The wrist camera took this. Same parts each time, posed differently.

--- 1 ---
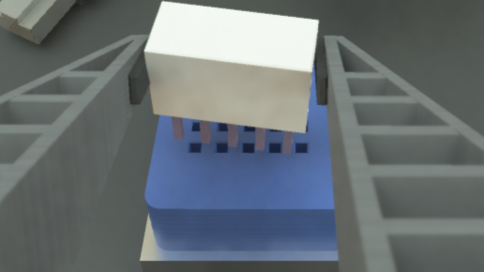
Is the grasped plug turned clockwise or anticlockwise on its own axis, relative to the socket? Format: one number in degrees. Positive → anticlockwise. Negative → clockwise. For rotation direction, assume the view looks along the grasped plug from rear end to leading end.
-6

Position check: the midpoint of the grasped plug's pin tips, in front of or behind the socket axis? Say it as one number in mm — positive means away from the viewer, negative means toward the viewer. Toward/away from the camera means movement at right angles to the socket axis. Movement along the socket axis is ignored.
-1.7

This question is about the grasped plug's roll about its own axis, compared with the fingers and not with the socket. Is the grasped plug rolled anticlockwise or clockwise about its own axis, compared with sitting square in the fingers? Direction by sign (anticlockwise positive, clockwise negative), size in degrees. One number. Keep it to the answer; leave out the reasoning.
-7

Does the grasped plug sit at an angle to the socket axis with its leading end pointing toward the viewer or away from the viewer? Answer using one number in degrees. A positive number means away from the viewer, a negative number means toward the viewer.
5

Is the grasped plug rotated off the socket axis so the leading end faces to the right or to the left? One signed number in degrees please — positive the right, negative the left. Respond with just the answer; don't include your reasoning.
-2

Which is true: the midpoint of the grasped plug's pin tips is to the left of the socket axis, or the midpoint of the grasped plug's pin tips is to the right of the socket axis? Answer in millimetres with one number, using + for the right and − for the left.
-2.5

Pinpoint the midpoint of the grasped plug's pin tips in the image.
(235, 131)

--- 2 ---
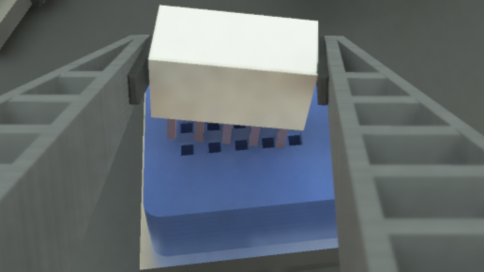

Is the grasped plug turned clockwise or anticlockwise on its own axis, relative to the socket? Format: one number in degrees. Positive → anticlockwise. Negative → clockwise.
-9

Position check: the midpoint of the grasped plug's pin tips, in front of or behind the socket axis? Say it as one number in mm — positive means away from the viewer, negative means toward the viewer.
0.0

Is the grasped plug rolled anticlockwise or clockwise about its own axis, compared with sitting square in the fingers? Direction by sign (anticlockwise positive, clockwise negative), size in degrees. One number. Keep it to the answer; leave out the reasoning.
-1

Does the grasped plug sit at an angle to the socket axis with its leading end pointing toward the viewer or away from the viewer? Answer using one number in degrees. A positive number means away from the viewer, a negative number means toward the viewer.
6

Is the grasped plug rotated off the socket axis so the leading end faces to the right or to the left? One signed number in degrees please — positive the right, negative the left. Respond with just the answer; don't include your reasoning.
-4

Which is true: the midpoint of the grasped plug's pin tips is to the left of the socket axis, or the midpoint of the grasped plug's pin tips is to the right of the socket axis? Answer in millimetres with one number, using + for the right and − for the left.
-2.4

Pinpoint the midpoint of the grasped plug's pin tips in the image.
(227, 128)

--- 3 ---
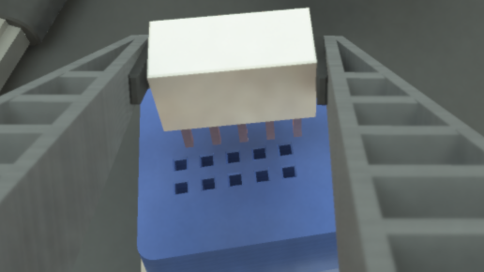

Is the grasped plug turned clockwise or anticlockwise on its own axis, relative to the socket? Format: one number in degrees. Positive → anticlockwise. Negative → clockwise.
-3

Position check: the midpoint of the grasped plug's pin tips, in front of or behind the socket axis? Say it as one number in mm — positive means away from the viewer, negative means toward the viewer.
5.0

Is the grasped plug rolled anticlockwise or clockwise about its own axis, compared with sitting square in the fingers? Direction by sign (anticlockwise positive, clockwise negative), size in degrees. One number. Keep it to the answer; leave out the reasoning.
6

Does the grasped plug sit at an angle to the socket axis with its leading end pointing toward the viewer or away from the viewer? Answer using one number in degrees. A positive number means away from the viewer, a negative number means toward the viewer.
7

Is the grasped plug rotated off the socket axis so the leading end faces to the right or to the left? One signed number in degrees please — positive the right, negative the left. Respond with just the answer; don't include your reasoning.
0

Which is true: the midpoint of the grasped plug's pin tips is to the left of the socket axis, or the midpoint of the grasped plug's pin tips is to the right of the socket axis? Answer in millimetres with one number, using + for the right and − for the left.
2.9

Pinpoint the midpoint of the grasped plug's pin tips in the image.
(243, 126)

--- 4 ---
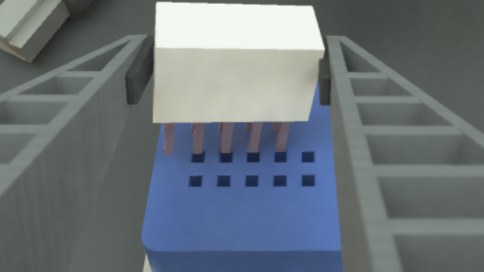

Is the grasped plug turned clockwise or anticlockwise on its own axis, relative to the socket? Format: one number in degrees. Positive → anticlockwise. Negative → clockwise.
9

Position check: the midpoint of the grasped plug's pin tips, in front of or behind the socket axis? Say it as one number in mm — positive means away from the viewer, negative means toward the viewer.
5.5

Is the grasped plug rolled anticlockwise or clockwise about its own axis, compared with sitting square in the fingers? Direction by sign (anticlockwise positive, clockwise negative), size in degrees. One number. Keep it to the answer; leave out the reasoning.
9

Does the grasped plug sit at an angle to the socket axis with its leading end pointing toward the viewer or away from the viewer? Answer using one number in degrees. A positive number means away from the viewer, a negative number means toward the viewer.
-4

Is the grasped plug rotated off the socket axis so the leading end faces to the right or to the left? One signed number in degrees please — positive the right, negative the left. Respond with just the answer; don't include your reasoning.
-10

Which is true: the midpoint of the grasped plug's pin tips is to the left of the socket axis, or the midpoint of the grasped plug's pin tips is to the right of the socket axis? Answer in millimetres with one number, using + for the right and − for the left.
-4.6

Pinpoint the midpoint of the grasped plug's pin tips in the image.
(224, 139)

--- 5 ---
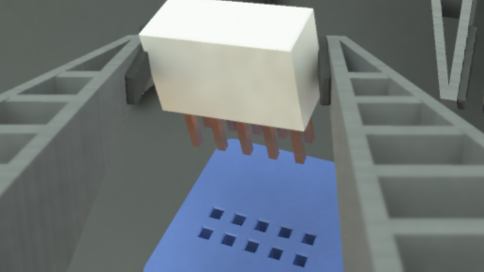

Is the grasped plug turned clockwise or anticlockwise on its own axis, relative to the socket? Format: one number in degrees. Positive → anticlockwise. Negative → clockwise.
1

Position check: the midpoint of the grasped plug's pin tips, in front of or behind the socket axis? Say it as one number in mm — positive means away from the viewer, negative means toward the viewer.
2.4

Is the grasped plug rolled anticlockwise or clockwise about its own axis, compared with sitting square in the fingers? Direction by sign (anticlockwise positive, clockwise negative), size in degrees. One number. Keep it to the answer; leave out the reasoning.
-19

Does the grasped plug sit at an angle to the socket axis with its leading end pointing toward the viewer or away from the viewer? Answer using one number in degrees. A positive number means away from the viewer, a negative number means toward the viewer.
-2

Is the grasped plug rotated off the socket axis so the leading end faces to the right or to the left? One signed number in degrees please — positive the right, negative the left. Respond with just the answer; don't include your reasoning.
4

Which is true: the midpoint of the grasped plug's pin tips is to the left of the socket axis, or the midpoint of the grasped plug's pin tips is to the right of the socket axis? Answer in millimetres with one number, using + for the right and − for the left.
1.8

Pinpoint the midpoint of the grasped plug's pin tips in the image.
(253, 141)
